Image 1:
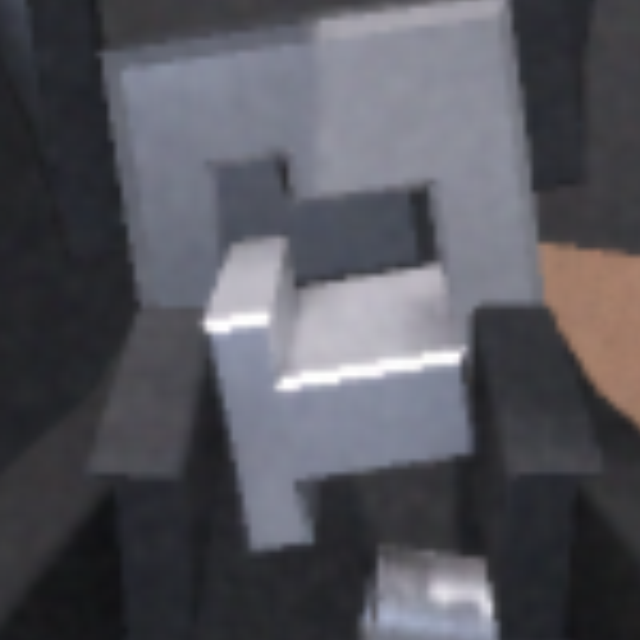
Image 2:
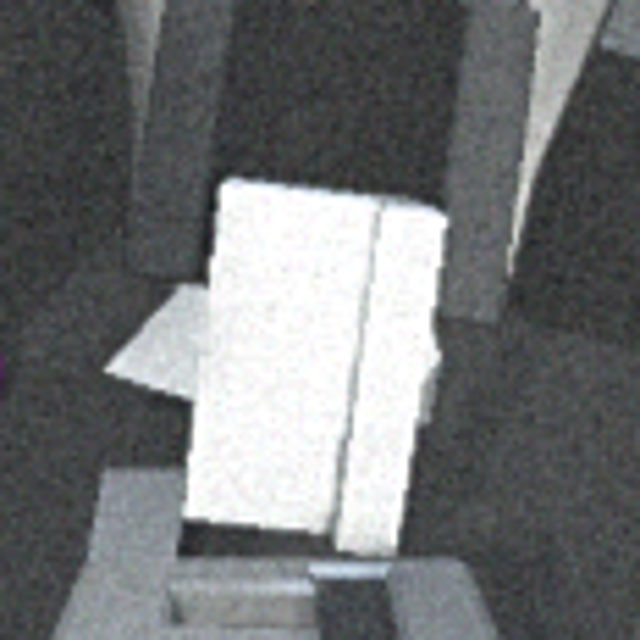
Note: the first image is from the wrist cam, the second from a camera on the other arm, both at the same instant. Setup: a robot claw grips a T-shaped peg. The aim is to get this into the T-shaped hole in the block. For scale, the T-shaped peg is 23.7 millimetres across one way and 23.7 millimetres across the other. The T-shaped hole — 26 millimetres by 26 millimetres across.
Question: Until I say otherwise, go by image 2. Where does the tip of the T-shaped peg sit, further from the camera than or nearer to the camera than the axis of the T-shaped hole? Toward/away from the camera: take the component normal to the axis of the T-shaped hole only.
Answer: further
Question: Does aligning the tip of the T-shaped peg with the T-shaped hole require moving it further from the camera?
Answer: no
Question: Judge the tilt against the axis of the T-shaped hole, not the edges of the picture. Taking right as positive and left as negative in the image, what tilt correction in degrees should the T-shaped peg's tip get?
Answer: 7°
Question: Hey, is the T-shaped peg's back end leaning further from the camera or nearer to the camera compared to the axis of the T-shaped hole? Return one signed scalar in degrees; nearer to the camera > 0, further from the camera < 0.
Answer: 0
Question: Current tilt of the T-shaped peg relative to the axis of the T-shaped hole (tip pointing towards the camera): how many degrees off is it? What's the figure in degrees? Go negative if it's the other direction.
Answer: 0
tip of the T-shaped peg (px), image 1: (348, 322)
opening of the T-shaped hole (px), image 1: (334, 255)
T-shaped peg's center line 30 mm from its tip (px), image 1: (348, 397)
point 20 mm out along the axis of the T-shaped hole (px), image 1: (355, 289)
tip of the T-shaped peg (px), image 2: (284, 519)
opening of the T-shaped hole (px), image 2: (282, 604)
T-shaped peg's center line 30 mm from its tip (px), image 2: (316, 269)
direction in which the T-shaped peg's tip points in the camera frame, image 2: [-0.12, 0.96, 0.25]
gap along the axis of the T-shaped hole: 8 mm
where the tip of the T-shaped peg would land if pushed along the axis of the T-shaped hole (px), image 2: (284, 584)
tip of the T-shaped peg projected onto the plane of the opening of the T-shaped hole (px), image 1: (339, 307)
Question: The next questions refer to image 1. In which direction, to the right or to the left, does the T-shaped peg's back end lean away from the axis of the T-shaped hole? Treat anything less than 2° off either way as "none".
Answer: left
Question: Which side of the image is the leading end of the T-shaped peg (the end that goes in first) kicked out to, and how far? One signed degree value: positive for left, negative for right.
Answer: -7°
